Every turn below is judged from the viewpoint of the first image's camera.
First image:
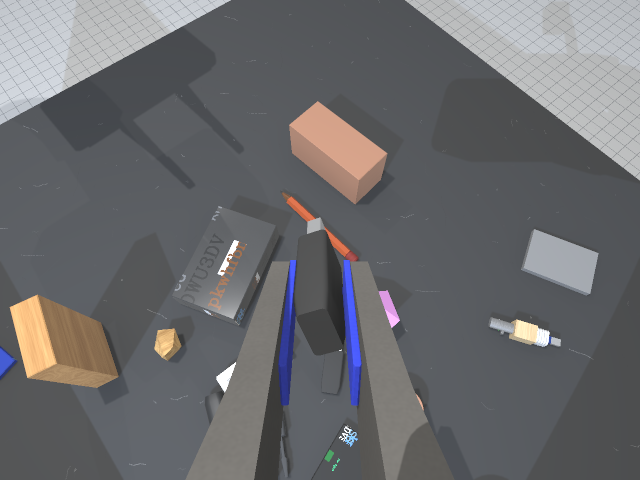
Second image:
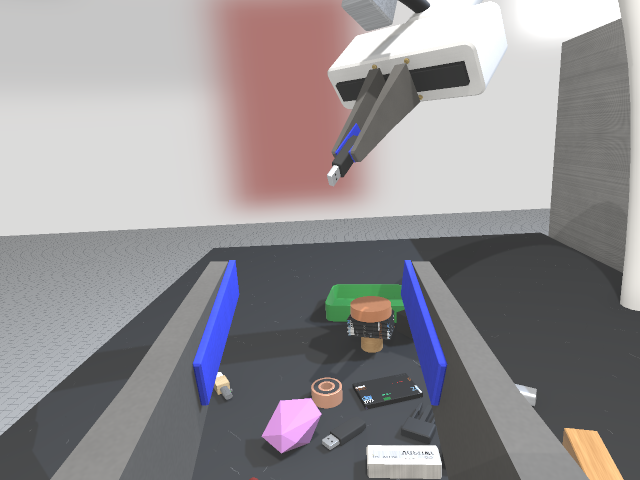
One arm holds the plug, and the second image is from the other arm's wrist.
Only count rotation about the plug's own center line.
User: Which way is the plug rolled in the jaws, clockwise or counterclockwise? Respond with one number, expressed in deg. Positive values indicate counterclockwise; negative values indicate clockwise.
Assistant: 20
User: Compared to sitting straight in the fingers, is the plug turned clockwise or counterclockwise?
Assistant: Counterclockwise
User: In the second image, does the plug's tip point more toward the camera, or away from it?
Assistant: Toward
